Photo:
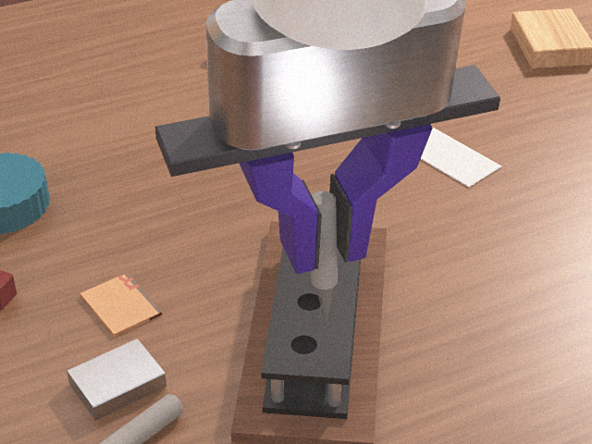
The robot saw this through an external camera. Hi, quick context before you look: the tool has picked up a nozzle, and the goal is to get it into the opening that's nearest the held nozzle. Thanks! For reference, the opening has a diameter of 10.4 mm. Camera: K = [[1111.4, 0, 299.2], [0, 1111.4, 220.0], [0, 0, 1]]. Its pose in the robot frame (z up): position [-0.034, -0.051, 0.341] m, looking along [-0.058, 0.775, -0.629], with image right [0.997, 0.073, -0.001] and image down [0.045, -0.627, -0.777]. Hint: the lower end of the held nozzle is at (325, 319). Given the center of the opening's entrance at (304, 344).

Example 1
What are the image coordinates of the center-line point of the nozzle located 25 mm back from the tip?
(324, 271)

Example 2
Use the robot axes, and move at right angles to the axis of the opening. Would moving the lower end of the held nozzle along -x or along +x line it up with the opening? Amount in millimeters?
8.3 mm -x

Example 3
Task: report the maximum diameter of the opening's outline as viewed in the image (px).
26

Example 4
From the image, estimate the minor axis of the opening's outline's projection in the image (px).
19

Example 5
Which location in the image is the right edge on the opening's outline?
(317, 344)

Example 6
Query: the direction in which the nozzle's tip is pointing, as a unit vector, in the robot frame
[0.04, 0.01, -1.00]

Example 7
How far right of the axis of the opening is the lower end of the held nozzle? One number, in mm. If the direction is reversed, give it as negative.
+8.4

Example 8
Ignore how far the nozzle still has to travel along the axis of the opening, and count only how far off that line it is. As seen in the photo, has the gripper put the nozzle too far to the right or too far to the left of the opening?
It has put it too far to the right.

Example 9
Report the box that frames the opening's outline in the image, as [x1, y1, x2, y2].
[290, 335, 317, 354]

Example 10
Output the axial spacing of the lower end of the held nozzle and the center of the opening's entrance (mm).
13.1

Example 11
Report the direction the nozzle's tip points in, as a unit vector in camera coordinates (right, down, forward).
[0.04, 0.77, 0.64]

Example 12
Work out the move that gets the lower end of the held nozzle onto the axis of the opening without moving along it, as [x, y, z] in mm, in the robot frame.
[-8.3, -1.0, 0.0]

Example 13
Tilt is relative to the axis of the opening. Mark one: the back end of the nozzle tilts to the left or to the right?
left

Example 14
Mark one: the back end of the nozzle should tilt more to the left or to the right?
right

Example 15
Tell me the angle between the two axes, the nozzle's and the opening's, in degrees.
2
